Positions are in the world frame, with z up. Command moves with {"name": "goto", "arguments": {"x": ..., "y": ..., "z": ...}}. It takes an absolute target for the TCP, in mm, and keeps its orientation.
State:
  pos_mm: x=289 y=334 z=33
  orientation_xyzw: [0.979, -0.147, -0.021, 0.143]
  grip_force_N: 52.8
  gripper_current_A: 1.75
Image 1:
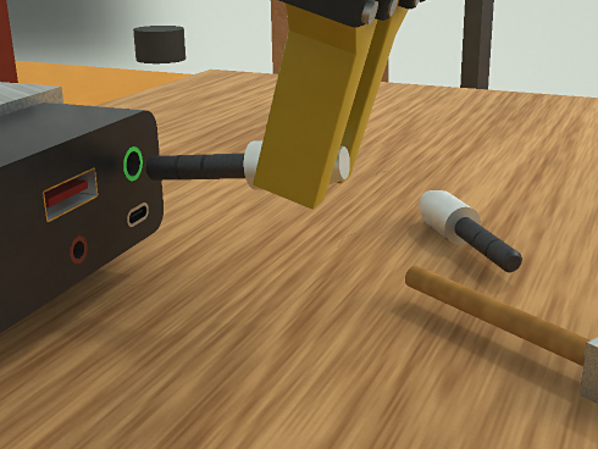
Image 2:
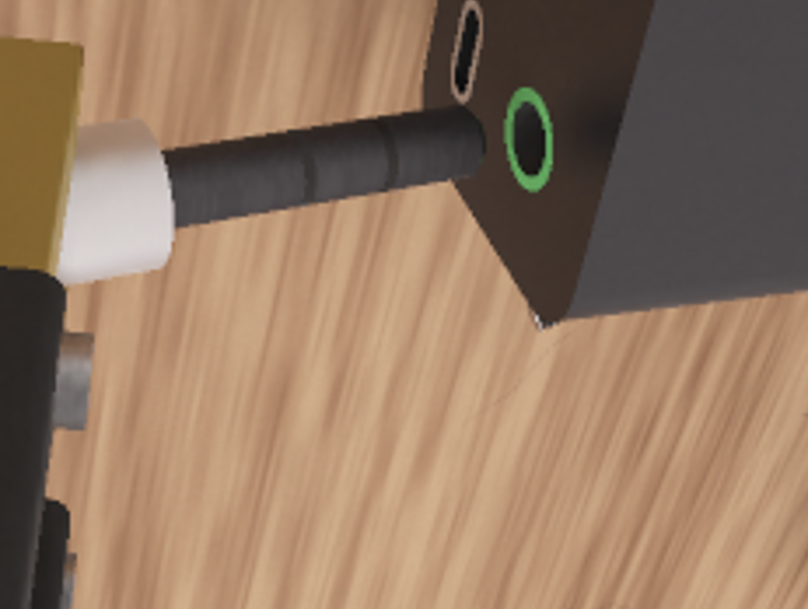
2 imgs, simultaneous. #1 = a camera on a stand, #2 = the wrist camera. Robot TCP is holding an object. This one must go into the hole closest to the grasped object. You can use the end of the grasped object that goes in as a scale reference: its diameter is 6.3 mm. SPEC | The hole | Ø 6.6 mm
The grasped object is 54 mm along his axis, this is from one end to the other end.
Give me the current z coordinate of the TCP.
33 mm
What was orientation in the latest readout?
[0.979, -0.147, -0.021, 0.143]
